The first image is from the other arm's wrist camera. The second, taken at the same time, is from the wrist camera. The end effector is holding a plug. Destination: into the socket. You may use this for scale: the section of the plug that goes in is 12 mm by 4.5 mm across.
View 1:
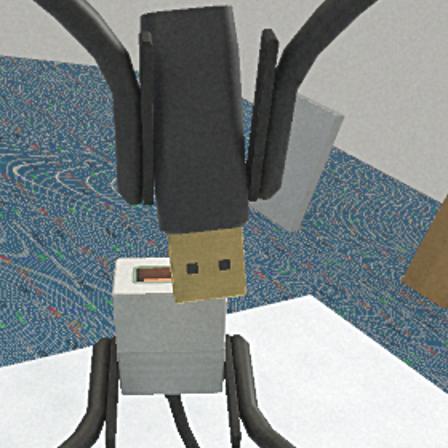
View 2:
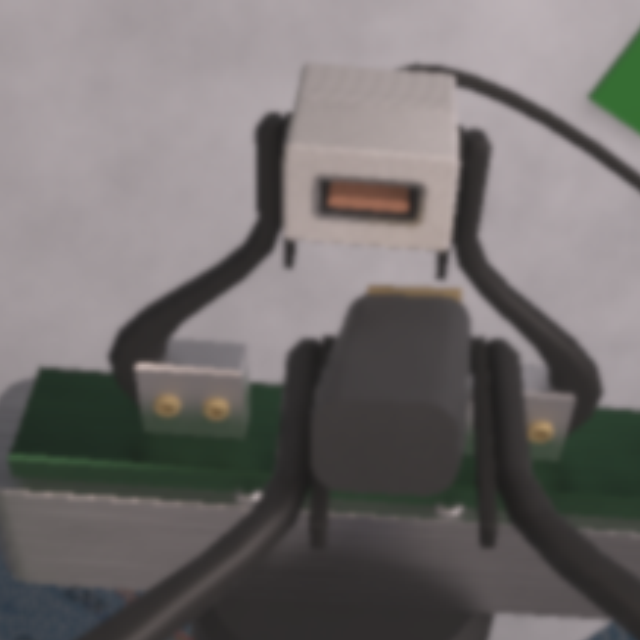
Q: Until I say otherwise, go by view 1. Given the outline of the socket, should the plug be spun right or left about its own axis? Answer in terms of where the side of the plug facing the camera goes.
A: left
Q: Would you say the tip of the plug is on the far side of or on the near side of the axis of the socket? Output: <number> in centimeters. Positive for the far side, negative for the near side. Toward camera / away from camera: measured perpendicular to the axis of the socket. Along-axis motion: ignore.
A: -1.21
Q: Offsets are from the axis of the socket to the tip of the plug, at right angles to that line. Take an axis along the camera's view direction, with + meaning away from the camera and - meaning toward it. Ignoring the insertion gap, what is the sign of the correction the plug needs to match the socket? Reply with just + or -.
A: +
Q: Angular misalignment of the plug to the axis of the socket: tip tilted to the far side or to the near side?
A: near side
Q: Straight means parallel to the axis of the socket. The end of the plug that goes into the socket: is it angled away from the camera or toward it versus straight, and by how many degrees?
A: Toward the camera, 17°
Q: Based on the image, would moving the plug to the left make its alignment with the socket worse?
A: No
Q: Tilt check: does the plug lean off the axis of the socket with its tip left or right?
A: right
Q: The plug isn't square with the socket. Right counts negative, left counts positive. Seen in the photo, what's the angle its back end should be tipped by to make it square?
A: -5°
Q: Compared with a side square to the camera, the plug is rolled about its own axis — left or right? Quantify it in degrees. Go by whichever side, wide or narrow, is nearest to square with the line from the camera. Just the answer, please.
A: right, 6°
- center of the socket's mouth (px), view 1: (169, 274)
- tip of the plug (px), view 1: (209, 296)
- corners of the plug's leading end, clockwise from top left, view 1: (173, 296), (242, 288), (246, 295), (175, 304)
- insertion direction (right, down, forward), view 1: [0.01, 0.81, 0.58]
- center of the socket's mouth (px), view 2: (368, 200)
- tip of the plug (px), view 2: (414, 302)
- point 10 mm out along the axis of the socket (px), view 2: (365, 244)
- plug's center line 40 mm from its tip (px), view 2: (387, 432)
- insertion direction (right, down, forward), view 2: [0.01, -0.59, 0.81]
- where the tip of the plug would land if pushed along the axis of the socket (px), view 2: (415, 289)
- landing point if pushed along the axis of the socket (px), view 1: (209, 311)
